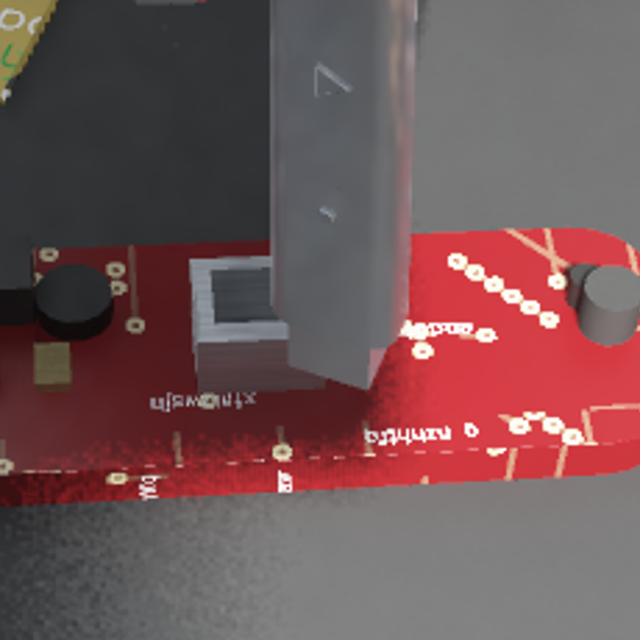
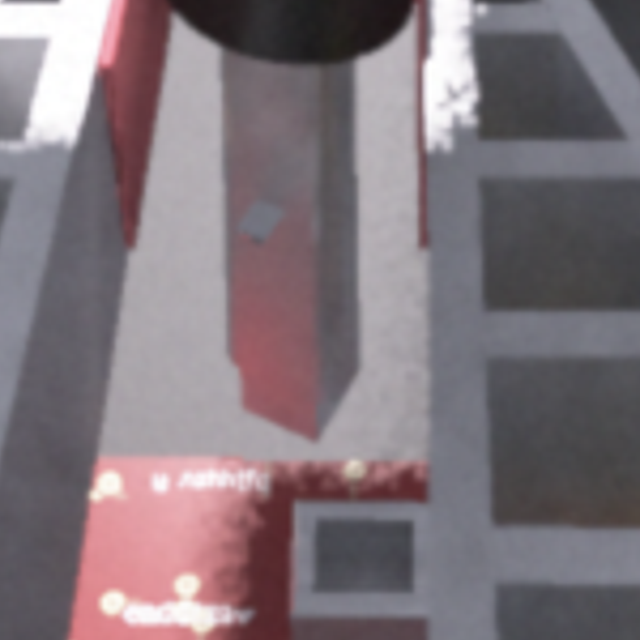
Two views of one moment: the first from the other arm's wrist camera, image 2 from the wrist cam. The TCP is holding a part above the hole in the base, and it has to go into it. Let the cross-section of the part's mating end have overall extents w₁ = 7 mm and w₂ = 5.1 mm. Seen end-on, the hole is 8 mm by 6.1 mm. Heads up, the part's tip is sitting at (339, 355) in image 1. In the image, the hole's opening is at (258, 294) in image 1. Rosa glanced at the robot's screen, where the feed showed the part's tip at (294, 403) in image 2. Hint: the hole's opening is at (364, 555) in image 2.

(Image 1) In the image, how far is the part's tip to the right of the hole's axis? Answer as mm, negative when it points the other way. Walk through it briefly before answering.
Tip at (339, 355), hole at (258, 294)
Gap along the axis ≈ 4.3 mm
Pushed straight in, it lands at (337, 388)
Its miss has a component of 82.4 px right
Scale that way ≈ 11.71 px/mm
Offset = 82.4 / 11.71 = 7.0 mm
Final answer: 7.0
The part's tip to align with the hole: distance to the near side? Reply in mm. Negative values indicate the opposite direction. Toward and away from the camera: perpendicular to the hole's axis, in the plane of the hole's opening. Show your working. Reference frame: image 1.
Image 1: tip at (339, 355), hole at (258, 294)
Image 2: tip at (294, 403), hole at (364, 555)
Let g be the gap along the axis, d the offset away from image 1's camera, and s the offset to the right in image 1
s ≈ 7.0 mm
In image 1 it looks -4.8 mm out along the axis: 0.66 g + 0.75 d - 0.02 s = -4.8
In image 2 it looks 12.0 mm out along the axis: 0.46 g - 0.87 d + 0.18 s = 12.0
Solving: g = 4.4 mm, d = -10.0 mm
Final answer: -10.0
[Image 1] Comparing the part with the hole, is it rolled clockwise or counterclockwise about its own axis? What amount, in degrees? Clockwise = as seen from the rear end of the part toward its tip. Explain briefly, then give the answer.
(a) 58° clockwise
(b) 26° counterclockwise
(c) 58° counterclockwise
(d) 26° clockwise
Across its tip, its midline runs from (299, 343) to (379, 368)
Matched to the hole, that would run from (297, 358) to (381, 352)
So it's rolled about 26° clockwise
Final answer: d
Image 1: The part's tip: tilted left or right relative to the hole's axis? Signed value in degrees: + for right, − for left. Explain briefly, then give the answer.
Tip at (339, 355)
30 mm back along its center line: (343, 96)
If it were straight, that would be at (358, 78)
The difference has a component of 15.0 px left
At about 14.39 px/mm, that's 15.0 / 14.39 = 1.0 mm
Its rear end leans asin(1.0 / 30) = 2° that way, so its tip points right
Final answer: 2
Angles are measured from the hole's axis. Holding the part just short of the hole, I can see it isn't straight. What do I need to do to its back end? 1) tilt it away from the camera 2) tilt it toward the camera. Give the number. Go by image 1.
1
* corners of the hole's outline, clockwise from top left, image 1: (210, 269), (301, 266), (307, 319), (214, 323)
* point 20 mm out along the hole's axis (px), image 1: (261, 123)
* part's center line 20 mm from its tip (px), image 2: (291, 247)
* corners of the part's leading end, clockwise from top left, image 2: (272, 363), (346, 397), (316, 445), (241, 410)
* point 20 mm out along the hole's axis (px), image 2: (355, 420)
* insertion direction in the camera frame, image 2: [0.04, 0.74, 0.67]
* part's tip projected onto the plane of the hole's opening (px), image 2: (297, 431)
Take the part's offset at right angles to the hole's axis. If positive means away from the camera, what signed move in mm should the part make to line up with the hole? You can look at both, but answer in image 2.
-11.4 mm
